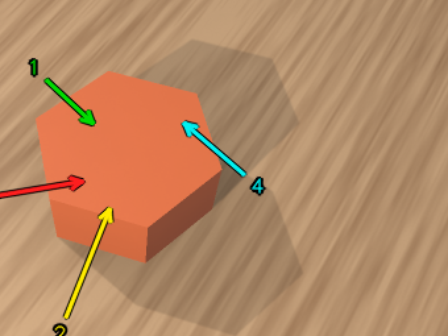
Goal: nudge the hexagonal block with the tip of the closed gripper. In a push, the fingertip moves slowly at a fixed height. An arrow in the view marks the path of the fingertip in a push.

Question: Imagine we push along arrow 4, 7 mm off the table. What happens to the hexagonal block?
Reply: It slides, and turns counterclockwise by about 20° (seen from above).
